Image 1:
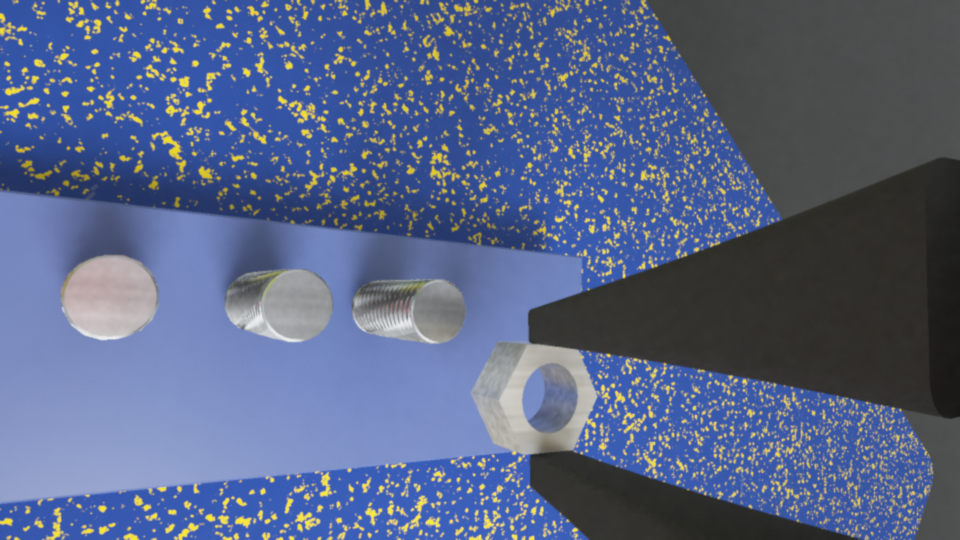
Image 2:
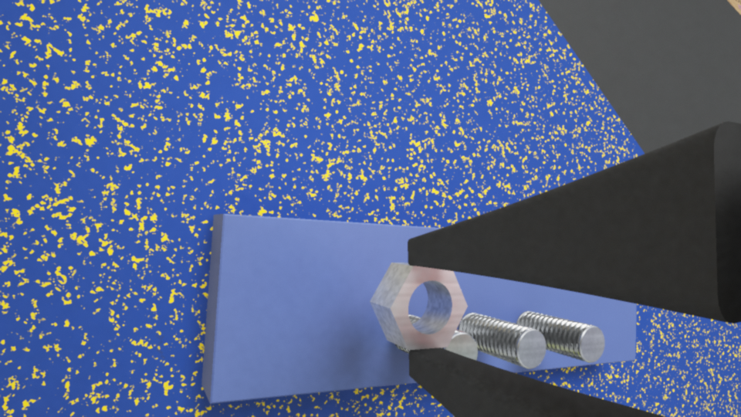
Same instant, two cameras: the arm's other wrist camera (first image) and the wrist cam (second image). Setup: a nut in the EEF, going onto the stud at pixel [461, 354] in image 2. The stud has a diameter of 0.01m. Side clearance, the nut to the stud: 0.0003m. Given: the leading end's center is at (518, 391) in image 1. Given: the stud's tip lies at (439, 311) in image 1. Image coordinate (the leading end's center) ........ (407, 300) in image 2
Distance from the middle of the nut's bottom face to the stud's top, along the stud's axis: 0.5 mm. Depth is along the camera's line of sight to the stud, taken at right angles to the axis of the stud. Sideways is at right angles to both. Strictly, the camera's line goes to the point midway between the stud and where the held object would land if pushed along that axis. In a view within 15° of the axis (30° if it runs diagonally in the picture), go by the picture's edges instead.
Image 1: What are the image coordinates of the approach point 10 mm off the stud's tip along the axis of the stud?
(475, 313)
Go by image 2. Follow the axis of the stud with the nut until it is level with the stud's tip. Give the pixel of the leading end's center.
(406, 300)
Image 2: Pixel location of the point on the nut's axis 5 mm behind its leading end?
(420, 304)
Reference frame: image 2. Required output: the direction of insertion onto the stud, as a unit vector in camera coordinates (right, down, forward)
[-0.44, 0.03, 0.90]
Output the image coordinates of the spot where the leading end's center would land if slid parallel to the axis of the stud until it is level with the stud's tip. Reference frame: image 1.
(517, 390)
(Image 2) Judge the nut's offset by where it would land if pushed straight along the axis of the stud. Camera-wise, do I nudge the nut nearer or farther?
farther
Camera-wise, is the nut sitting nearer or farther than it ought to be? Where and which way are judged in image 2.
nearer
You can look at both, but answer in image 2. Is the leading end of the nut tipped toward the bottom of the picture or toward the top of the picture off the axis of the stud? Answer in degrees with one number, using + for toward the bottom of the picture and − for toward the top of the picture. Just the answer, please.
0
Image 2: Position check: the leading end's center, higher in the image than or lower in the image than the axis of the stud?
Higher
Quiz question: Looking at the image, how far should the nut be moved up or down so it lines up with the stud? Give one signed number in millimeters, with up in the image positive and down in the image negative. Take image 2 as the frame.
-7 mm
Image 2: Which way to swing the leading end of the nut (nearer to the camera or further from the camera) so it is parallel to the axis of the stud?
Further
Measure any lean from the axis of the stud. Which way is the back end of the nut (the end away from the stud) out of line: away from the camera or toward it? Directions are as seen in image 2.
Away from the camera
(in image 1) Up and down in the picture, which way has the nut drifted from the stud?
Down
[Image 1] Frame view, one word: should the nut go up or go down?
up
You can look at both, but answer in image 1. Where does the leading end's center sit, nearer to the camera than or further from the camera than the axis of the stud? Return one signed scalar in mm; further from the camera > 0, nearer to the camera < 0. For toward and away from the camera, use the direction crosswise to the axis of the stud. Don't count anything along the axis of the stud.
17
